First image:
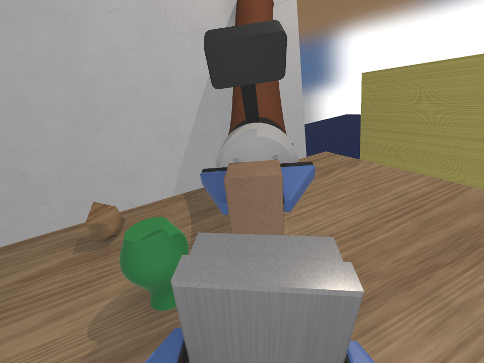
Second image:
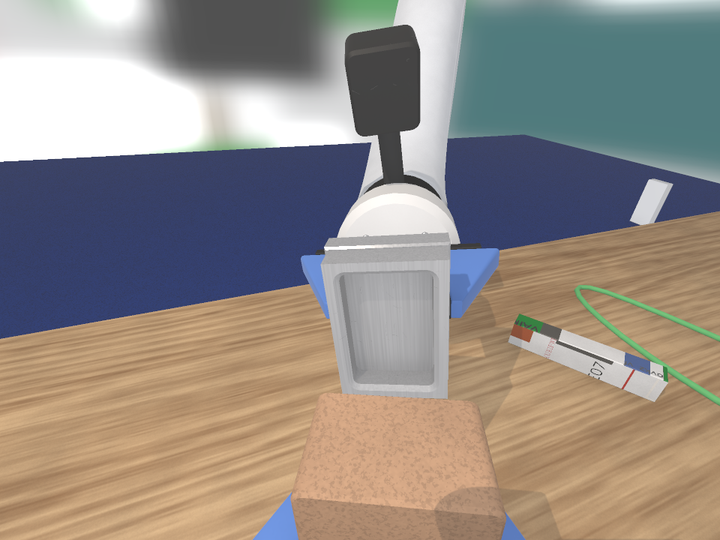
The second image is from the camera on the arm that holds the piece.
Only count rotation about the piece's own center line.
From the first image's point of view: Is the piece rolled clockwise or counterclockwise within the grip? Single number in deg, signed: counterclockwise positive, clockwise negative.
0.0
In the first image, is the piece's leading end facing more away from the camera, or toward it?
Toward
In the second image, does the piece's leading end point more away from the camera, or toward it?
Away
